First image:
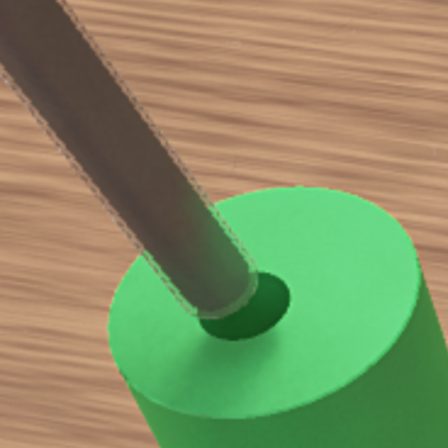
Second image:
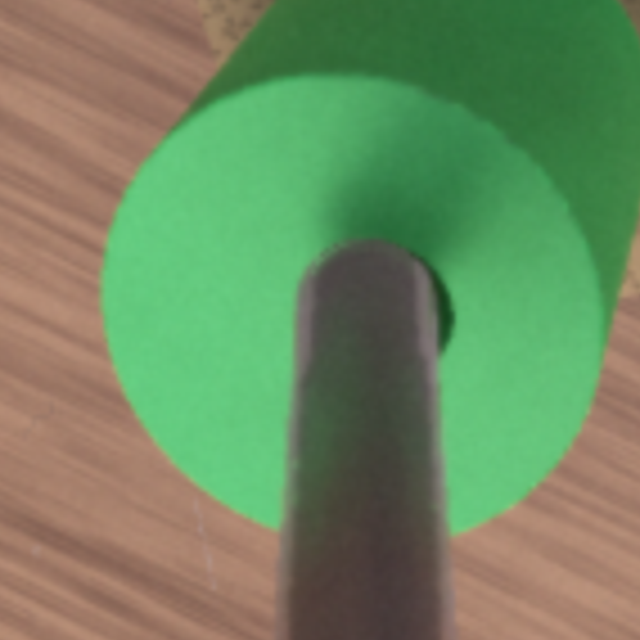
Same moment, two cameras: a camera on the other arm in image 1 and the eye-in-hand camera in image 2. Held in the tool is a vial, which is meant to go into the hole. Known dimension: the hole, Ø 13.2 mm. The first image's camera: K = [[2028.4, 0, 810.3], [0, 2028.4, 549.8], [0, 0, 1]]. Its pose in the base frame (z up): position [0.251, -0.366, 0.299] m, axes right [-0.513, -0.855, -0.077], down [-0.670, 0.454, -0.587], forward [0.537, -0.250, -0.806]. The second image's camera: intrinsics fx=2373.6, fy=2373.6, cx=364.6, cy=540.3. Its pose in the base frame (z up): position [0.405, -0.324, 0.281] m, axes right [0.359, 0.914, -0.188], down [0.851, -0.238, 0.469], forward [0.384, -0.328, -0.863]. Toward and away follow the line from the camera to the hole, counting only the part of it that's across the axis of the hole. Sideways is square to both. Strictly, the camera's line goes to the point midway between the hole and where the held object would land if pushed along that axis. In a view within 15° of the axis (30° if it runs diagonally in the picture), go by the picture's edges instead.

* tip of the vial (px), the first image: (223, 290)
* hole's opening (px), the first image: (244, 305)
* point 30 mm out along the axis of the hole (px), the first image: (173, 145)
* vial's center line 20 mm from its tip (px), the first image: (146, 187)
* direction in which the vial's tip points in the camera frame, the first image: [0.26, 0.55, 0.79]
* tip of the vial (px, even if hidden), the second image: (365, 298)
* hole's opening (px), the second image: (378, 313)
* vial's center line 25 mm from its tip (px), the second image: (365, 435)
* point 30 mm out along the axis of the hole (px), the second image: (305, 468)
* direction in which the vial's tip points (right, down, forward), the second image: [0.00, -0.49, 0.87]
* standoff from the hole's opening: 8.1 mm
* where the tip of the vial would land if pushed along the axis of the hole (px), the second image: (383, 262)
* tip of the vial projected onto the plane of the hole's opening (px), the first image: (241, 330)
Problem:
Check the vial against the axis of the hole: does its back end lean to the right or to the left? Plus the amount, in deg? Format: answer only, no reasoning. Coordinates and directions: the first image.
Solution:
10.2 deg left
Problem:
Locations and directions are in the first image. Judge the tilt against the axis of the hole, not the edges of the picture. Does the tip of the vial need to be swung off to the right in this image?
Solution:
No.
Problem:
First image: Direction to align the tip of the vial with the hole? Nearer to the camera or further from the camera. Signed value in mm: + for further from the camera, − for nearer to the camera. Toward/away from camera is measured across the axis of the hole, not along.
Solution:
4.5
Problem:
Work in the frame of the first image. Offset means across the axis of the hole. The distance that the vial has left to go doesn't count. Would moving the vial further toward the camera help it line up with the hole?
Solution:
No
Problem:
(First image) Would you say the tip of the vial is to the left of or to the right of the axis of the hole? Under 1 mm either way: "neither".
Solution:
left
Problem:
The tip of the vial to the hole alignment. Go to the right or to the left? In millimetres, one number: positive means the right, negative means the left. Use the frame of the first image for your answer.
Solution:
1.7
